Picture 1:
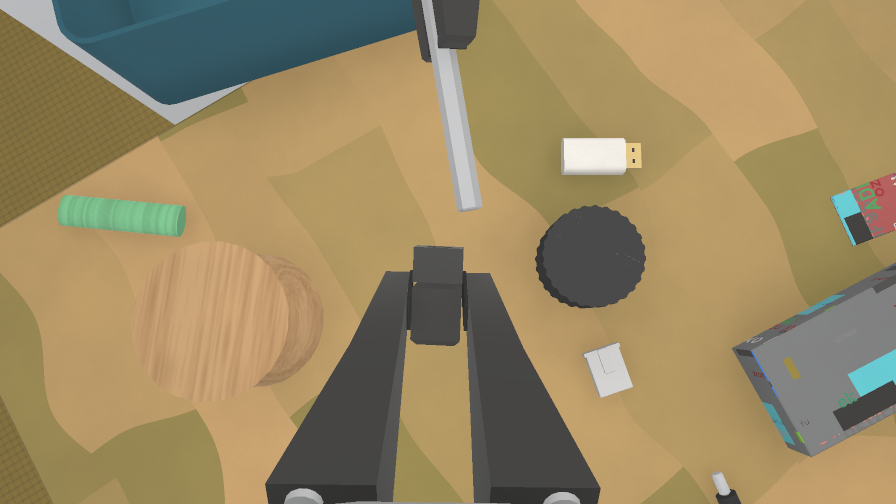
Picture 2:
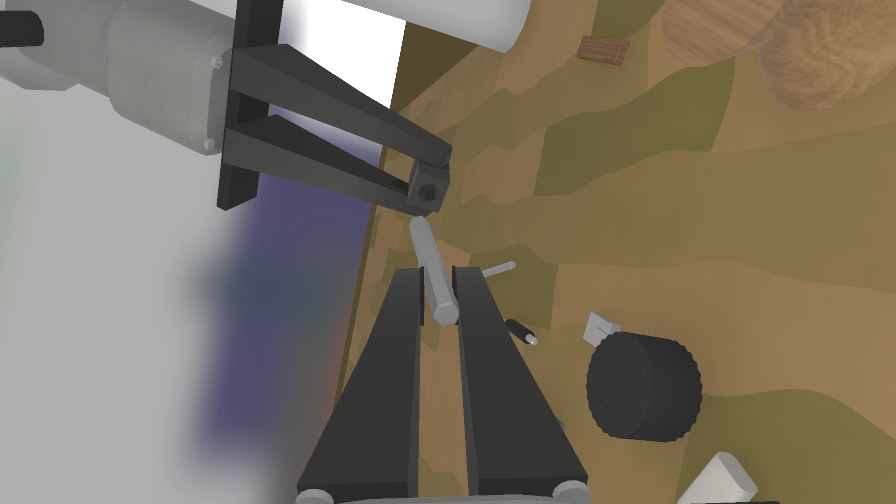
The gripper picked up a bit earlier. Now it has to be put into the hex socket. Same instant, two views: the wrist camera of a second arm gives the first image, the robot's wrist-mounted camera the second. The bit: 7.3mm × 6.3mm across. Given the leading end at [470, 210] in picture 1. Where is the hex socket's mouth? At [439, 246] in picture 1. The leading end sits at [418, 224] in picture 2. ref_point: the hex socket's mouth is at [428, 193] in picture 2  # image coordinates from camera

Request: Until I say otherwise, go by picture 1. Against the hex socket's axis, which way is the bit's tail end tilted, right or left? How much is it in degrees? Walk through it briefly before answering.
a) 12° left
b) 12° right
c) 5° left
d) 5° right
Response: Leading end at [470, 210]
30 mm back along its center line: [452, 105]
If it were straight, that would be at [474, 102]
The difference has a component of 22.3 px left
At about 3.56 px/mm, that's 22.3 / 3.56 = 6.3 mm
Its tail end leans asin(6.3 / 30) = 12° that way, so its leading end points right
=> a

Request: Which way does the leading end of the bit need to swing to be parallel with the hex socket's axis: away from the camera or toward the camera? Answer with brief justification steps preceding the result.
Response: If it were straight, the bit would be seen about 91° from end-on
It's seen about 95° from end-on
Its tail end leans 95 - 91 = 4° away from the camera, so its leading end points toward the camera
=> away

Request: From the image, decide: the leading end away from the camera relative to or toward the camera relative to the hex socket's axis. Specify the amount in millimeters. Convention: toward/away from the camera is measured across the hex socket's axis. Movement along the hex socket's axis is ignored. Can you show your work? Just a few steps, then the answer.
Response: Picture 1: leading end at [470, 210], hex socket at [439, 246]
Picture 2: leading end at [418, 224], hex socket at [428, 193]
Let g be the gap along the axis, d the offset away from picture 1's camera, and s the offset to the right in picture 1
s ≈ 8.1 mm
In picture 1 it looks 10.8 mm out along the axis: 1.0 g + 0.04 d = 10.8
In picture 2 it looks -3.6 mm across the axis (right is positive): 0.96 d - 0.29 s = -3.6
Solving: g = 10.9 mm, d = -1.3 mm
=> 1.3 mm toward

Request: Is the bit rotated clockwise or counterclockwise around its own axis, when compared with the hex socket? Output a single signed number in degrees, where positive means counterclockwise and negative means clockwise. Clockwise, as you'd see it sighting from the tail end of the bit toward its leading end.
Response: -3

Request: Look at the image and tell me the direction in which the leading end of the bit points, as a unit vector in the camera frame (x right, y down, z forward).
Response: [0.17, 0.99, -0.01]

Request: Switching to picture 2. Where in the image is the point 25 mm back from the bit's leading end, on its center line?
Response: [426, 248]

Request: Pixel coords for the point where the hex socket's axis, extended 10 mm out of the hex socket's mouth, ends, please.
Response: [428, 205]

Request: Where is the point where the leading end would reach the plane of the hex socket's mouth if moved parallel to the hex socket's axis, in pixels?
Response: [419, 210]

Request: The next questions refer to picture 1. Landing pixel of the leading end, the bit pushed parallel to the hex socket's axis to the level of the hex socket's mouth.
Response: [468, 248]

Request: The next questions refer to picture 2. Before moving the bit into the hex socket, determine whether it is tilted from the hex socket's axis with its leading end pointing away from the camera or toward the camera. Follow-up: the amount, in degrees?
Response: 11° away

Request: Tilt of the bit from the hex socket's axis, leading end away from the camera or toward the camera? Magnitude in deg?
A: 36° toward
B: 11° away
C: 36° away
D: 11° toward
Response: B
